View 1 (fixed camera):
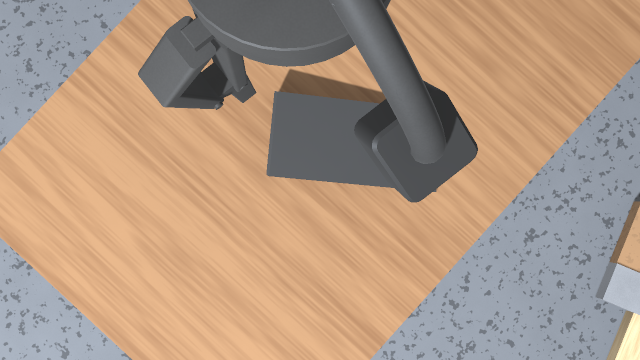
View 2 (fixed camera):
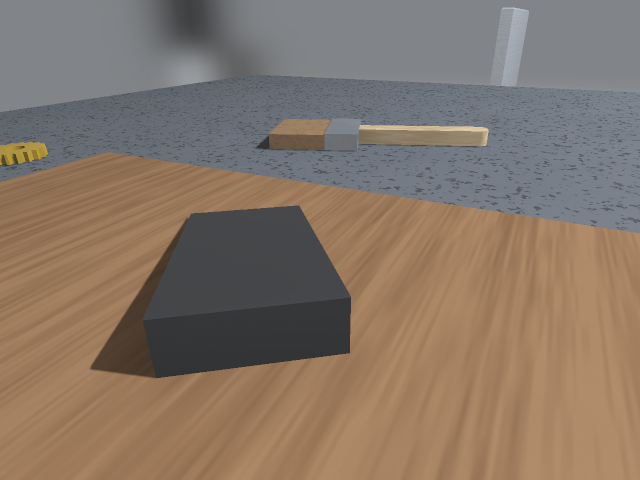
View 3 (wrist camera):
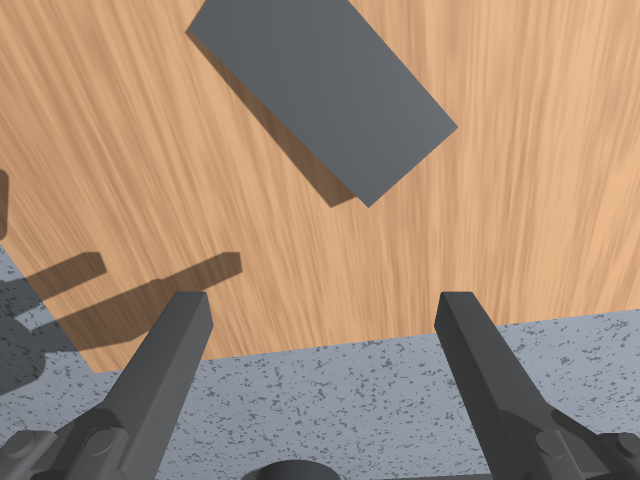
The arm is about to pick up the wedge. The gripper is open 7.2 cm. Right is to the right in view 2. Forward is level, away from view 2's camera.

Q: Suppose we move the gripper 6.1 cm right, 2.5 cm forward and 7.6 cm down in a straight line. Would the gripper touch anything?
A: No
